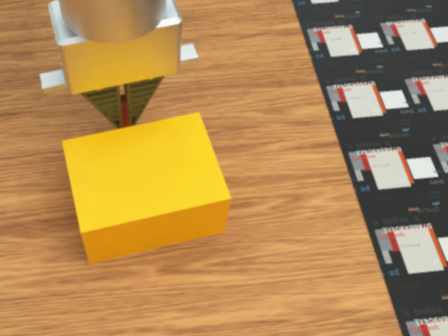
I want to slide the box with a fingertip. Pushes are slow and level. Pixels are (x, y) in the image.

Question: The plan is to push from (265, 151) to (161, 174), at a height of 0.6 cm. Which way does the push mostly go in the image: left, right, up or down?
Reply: left

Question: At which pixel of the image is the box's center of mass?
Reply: (144, 187)

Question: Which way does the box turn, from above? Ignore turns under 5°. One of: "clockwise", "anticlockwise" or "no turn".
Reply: anticlockwise
